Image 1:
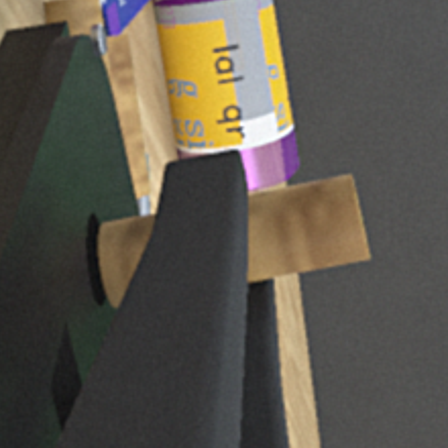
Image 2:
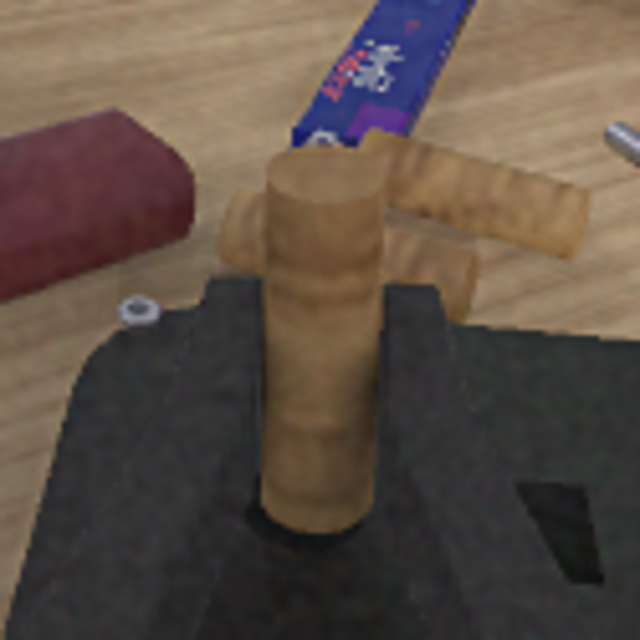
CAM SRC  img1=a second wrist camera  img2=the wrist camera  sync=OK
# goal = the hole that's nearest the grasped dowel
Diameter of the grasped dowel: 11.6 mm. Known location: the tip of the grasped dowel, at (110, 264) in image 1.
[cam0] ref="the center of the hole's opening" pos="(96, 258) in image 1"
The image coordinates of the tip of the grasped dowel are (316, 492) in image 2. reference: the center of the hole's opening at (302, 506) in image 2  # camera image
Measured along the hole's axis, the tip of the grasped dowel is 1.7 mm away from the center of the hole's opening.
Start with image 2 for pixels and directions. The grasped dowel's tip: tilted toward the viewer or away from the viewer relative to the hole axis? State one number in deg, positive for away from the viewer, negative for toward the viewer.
0
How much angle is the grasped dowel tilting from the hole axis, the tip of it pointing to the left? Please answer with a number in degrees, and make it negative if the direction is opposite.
-4
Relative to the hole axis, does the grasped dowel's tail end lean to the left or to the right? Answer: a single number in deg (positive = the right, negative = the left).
-4
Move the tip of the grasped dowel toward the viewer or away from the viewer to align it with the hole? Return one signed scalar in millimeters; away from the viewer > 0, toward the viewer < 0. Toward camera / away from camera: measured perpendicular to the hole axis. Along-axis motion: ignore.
0
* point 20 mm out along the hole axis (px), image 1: (234, 240)
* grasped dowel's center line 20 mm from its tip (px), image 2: (321, 322)
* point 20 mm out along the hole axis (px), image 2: (319, 338)
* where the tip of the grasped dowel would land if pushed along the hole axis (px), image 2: (315, 506)
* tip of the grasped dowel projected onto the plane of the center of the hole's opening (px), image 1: (98, 266)
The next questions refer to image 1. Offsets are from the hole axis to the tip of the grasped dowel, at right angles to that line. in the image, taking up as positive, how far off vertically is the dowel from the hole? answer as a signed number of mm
-1 mm
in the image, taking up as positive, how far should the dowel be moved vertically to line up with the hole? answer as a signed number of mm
+1 mm
